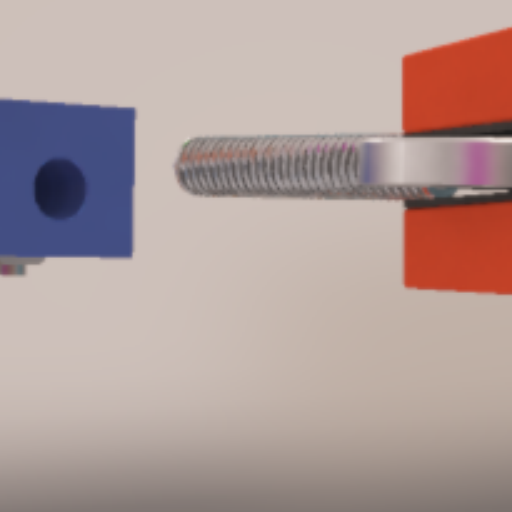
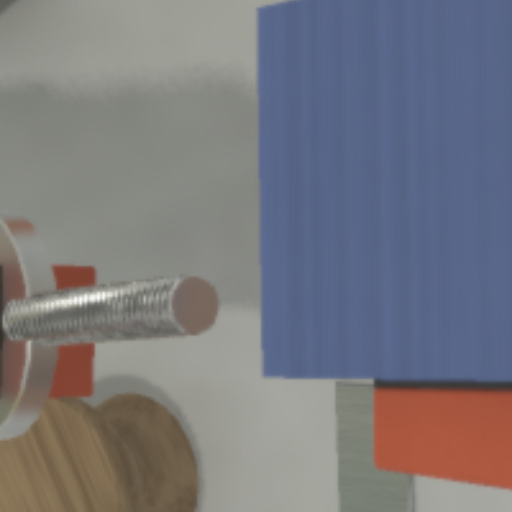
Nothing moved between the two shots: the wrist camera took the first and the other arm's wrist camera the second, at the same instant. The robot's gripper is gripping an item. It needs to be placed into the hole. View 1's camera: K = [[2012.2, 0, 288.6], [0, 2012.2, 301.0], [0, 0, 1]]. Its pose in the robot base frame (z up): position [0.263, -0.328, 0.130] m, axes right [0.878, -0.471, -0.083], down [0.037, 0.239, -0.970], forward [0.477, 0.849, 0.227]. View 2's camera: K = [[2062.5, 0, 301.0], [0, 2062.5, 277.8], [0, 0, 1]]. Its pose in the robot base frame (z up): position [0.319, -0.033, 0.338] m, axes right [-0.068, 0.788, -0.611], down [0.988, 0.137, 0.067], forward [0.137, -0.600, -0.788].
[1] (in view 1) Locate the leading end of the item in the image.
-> x=196, y=166

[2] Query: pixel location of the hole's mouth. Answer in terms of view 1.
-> x=61, y=189

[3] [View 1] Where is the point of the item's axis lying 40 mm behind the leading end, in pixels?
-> x=492, y=167

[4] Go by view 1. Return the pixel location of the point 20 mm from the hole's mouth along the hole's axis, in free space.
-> x=171, y=187

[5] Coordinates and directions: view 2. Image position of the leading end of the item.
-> x=195, y=304

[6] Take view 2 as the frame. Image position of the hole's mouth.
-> x=343, y=270

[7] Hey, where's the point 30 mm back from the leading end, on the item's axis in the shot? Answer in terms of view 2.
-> x=43, y=319

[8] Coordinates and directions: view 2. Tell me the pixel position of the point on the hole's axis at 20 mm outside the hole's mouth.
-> x=215, y=277

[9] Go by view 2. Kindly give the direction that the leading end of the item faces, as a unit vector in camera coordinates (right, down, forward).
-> [0.58, -0.06, -0.81]

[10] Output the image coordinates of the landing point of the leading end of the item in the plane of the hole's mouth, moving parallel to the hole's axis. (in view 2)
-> x=324, y=299

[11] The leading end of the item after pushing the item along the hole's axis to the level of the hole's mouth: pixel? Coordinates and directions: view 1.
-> x=82, y=169

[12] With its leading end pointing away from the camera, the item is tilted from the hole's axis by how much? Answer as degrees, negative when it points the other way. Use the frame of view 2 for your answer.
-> -1

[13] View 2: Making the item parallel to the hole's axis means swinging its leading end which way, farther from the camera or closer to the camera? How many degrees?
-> farther, 1°

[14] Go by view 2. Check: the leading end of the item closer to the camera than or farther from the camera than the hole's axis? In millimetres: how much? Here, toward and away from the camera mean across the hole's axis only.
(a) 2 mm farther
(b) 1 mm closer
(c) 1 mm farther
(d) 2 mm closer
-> d

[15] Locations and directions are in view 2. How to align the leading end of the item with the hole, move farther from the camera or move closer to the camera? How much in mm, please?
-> farther, 2 mm

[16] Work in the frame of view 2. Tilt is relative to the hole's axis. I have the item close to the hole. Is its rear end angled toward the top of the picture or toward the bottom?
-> Bottom

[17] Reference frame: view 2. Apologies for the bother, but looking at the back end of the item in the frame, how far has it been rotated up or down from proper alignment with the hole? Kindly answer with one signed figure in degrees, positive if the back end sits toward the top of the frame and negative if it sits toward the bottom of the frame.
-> -2°

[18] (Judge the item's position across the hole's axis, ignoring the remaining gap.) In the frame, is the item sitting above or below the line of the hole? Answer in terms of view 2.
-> Below

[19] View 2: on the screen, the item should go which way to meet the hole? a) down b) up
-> b

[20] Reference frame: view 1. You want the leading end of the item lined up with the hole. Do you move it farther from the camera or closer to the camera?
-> closer
